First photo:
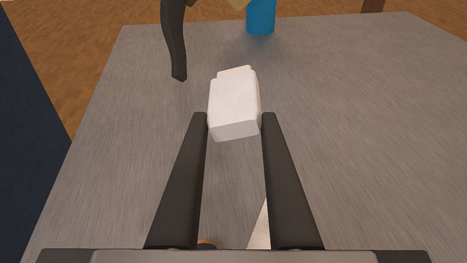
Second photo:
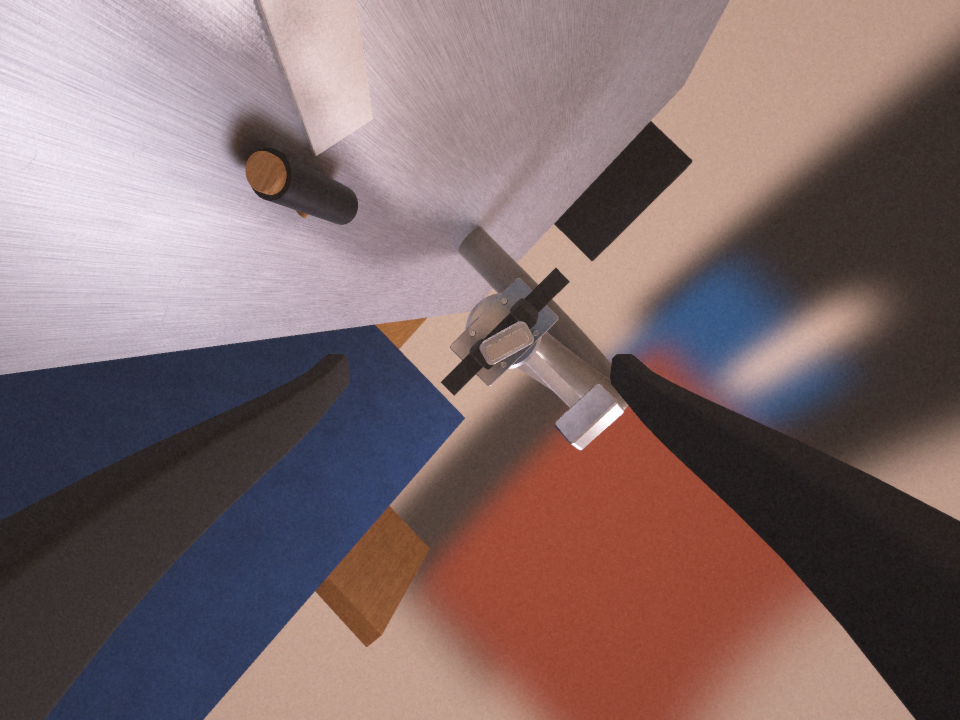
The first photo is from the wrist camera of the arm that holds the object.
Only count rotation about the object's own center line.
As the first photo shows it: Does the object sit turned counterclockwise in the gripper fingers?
Yes
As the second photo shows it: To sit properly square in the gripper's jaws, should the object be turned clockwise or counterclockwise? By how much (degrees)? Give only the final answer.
Counterclockwise, 15.8 degrees
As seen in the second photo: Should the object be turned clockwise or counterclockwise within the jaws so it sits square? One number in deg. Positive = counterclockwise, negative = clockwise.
15.8
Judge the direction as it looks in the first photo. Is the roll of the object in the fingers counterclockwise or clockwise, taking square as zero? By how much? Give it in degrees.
Counterclockwise, 15.8 degrees
